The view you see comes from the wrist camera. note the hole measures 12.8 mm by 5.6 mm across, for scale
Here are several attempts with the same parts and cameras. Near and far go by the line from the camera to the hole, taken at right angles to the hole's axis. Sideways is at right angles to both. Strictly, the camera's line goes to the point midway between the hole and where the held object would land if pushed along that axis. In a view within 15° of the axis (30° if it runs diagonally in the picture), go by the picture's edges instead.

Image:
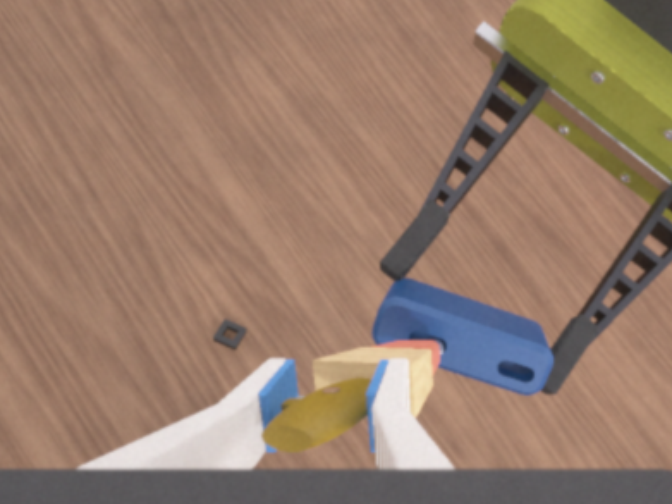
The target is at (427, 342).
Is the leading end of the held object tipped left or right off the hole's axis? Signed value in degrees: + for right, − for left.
18
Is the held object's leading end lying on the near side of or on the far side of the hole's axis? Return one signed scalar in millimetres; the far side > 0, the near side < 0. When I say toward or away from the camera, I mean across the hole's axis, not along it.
0.0
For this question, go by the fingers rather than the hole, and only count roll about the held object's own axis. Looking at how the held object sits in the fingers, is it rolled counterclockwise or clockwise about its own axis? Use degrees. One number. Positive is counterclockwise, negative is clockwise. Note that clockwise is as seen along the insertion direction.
3

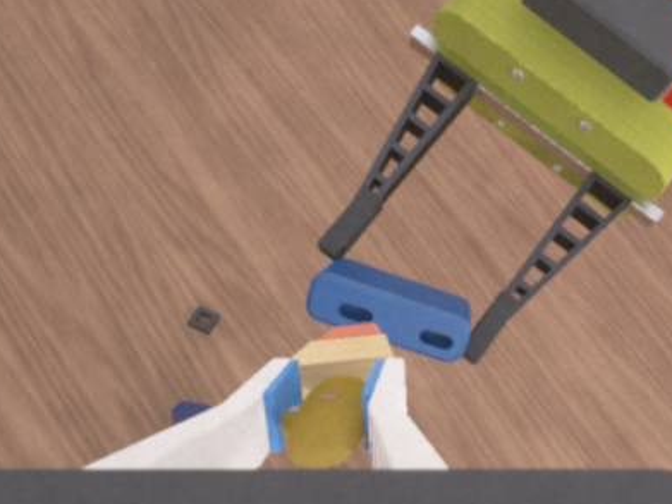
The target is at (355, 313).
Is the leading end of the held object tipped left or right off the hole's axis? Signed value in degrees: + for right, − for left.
-6
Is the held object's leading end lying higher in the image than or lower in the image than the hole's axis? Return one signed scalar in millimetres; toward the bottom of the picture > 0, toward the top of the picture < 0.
-2.0
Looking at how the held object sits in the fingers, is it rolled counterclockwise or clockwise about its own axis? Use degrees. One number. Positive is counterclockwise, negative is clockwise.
4

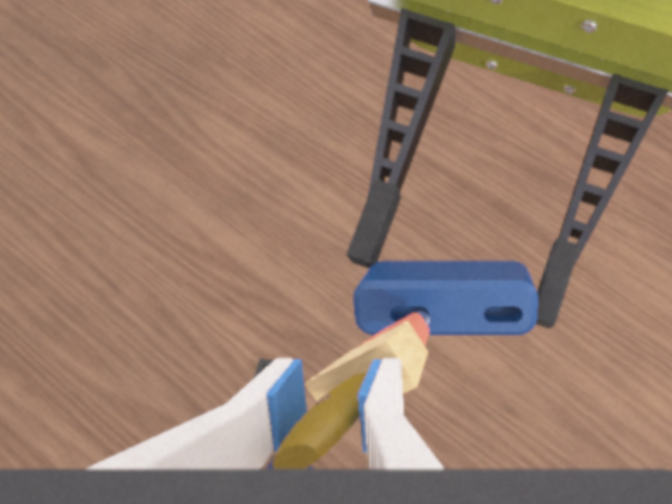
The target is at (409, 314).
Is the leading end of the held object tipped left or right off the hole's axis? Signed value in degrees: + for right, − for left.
12
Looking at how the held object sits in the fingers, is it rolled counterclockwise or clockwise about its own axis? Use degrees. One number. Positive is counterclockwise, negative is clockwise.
32

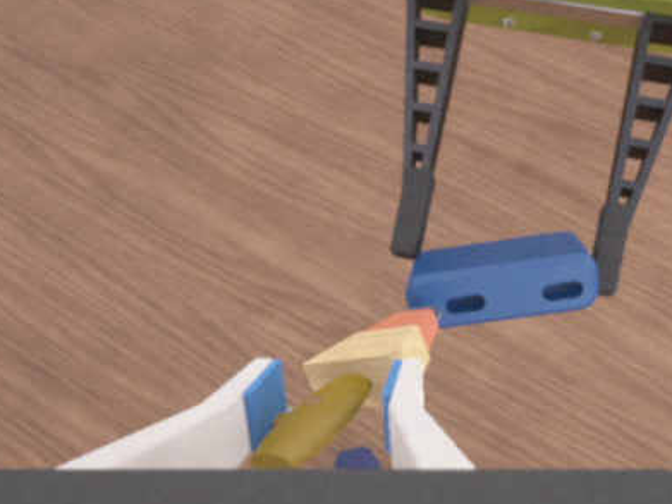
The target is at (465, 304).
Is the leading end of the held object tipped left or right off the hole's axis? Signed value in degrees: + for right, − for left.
21
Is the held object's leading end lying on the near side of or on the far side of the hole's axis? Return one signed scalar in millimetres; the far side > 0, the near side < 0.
2.5
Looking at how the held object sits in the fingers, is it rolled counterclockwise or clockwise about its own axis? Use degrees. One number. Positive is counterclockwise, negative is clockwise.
18

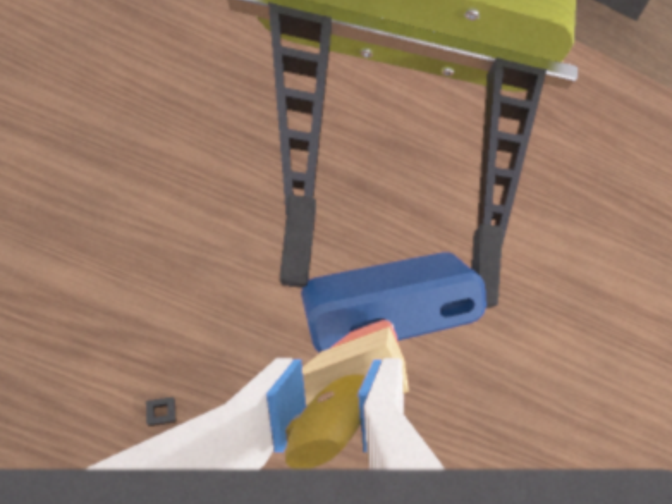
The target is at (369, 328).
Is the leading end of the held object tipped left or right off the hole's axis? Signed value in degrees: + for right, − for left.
17
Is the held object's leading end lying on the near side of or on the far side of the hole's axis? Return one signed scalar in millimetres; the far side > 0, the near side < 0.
-0.9
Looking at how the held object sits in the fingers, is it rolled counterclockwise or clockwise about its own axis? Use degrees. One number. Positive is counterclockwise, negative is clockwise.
21

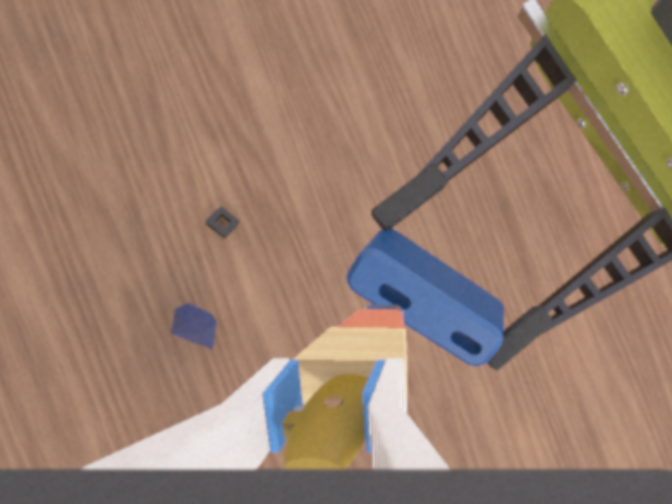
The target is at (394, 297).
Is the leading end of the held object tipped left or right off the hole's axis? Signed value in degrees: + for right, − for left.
-2
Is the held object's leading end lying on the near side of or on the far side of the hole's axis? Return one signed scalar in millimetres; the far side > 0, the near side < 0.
-4.2
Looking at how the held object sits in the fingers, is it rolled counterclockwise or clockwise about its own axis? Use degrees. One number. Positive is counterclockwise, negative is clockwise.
0

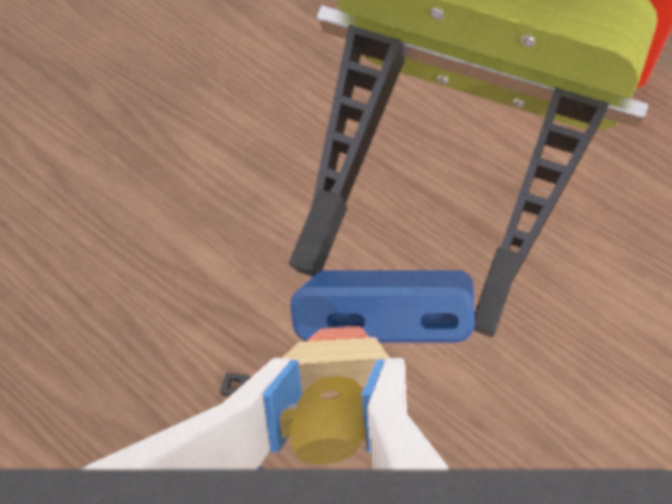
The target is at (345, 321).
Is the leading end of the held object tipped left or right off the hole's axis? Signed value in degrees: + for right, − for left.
-11
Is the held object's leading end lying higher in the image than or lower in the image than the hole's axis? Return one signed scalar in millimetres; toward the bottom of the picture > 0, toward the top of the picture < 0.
1.7
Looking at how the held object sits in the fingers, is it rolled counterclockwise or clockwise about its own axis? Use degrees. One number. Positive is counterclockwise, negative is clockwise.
0

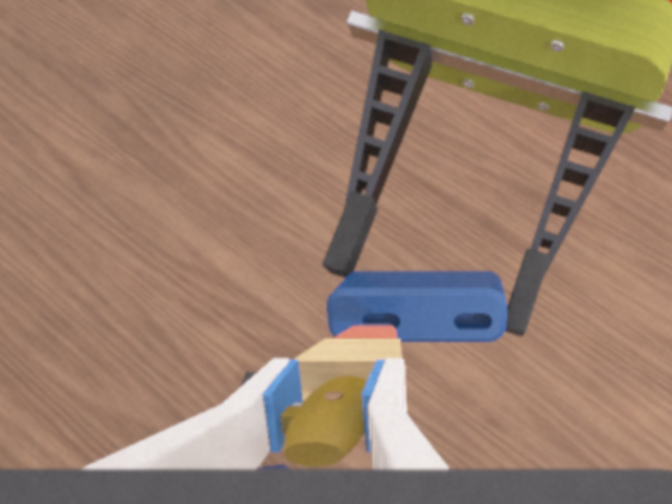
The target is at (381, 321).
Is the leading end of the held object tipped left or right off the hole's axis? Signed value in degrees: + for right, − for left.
0
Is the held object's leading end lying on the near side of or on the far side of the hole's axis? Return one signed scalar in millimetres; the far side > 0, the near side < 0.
0.0
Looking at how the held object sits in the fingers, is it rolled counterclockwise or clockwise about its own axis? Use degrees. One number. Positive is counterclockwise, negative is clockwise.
0
